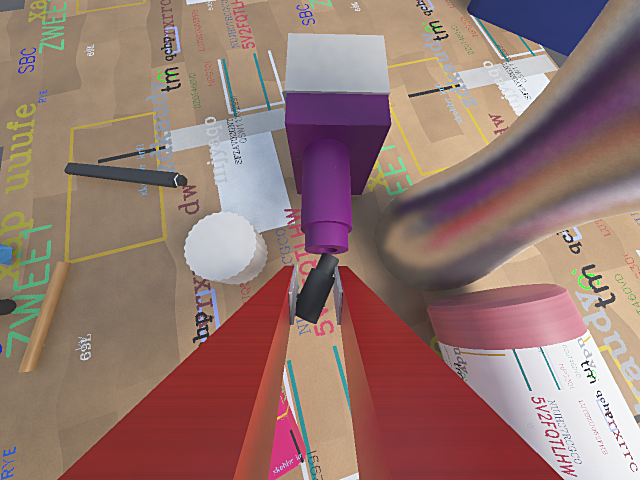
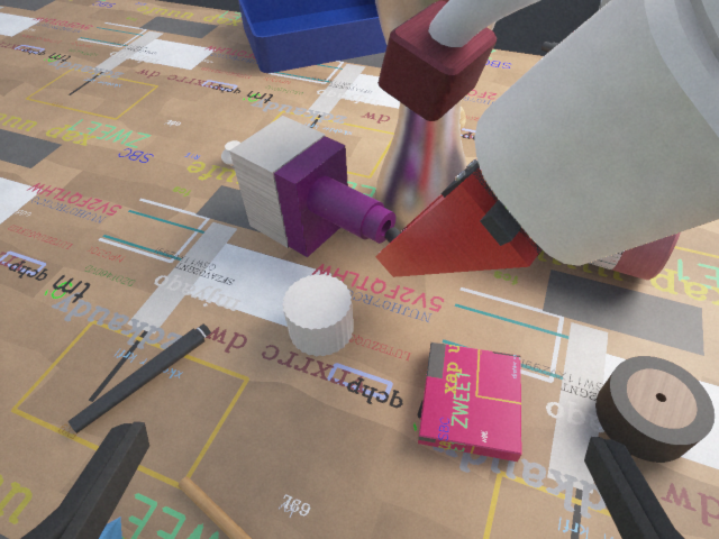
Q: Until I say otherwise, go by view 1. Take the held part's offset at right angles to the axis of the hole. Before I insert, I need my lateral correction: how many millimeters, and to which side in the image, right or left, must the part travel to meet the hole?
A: 1.9 mm, left
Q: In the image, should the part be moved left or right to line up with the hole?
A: Left
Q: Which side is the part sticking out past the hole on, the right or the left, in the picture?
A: right
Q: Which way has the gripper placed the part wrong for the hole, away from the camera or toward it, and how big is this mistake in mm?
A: Away from the camera, 4.8 mm.
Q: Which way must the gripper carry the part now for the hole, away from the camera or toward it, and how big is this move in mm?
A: Toward the camera, 4.8 mm.
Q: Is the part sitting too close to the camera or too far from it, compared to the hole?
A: Too far
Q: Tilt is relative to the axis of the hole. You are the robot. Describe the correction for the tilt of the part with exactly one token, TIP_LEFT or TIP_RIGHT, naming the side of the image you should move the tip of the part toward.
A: TIP_LEFT
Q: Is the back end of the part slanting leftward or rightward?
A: It slants leftward.
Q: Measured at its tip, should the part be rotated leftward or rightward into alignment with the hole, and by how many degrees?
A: Leftward, 24°
